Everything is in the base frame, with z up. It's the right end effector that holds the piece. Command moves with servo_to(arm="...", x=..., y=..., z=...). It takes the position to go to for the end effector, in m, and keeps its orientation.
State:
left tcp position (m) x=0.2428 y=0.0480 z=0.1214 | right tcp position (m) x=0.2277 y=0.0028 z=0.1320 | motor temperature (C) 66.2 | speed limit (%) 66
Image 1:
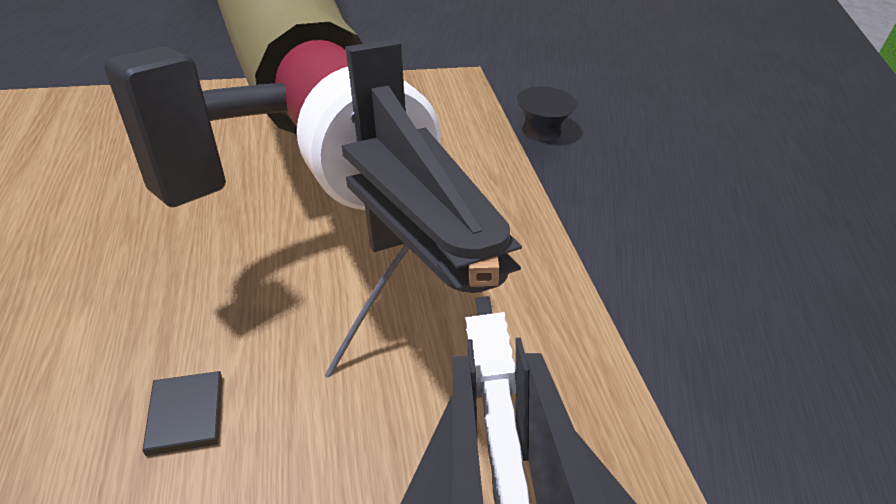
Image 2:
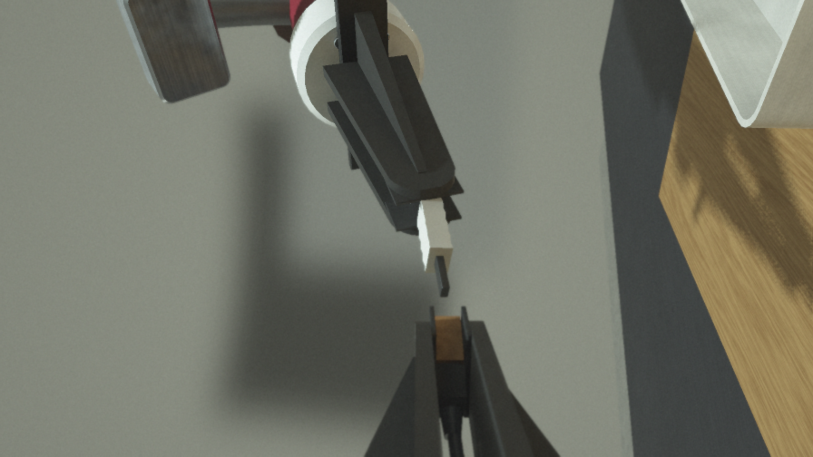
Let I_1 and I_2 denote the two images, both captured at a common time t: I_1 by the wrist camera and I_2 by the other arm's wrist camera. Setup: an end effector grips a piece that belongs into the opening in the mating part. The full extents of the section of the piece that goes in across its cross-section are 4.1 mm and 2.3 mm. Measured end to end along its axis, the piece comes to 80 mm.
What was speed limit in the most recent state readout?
66%
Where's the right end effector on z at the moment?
0.1320 m
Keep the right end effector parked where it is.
servo_to(arm="right", x=0.2277, y=0.0028, z=0.1320)
